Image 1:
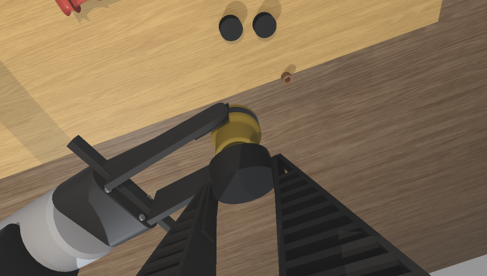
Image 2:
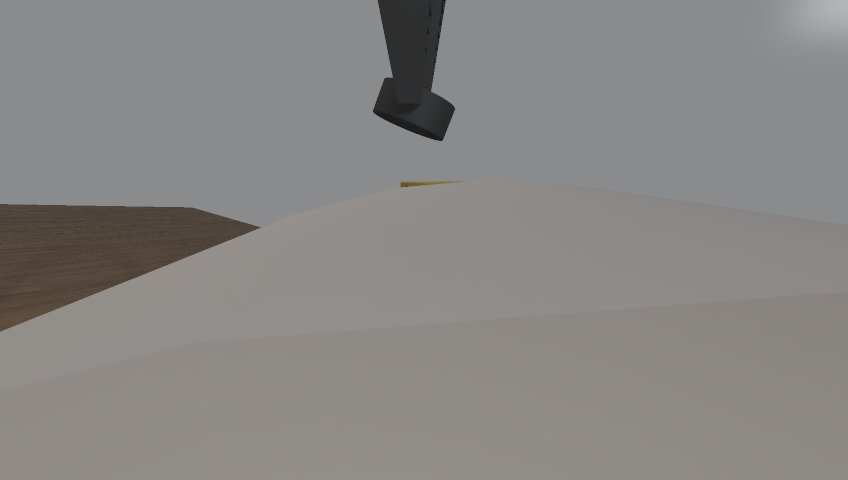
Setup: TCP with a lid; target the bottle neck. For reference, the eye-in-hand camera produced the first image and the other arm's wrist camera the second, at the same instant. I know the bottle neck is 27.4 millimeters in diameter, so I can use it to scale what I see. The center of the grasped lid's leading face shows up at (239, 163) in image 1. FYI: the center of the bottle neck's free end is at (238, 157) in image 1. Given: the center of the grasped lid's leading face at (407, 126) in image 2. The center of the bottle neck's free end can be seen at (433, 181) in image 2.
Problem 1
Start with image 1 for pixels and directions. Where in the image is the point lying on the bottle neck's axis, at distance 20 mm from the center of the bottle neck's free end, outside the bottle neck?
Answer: (240, 179)

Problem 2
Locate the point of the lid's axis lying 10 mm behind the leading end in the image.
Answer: (244, 180)

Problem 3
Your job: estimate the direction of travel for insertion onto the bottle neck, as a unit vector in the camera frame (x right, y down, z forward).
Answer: [-0.07, -0.51, 0.86]

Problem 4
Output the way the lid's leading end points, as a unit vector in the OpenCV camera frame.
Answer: [-0.25, -0.74, 0.62]

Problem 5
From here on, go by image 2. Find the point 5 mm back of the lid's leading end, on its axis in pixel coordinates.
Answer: (412, 115)

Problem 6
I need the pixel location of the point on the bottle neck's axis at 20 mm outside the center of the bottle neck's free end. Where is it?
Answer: (433, 131)

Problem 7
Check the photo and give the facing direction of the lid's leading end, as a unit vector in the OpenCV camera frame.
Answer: [-0.37, 0.92, 0.14]

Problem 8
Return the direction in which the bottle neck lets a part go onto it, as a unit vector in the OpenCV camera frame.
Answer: [0.00, 0.99, 0.15]

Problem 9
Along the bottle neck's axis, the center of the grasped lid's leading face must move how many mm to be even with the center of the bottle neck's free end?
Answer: 22.8 mm

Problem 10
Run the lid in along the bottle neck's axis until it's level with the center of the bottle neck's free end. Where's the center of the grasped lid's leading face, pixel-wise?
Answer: (408, 181)

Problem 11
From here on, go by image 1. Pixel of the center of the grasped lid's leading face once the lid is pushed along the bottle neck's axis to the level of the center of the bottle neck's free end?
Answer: (236, 139)

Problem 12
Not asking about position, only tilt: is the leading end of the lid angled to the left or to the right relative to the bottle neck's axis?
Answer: left

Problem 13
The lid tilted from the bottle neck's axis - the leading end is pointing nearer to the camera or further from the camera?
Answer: nearer

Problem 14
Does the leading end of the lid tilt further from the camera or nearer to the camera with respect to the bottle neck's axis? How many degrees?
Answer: nearer, 19 deg

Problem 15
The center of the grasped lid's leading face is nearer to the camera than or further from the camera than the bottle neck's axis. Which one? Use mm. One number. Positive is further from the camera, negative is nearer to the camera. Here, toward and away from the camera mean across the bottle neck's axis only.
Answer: -12.3

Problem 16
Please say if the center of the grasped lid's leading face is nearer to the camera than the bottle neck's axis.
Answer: yes
